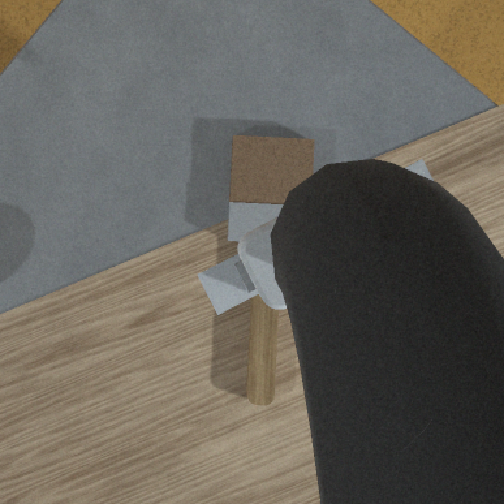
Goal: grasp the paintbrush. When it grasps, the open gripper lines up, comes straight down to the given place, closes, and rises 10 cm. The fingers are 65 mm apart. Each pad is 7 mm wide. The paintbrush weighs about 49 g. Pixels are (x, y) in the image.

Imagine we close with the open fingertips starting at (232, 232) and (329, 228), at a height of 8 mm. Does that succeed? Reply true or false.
false
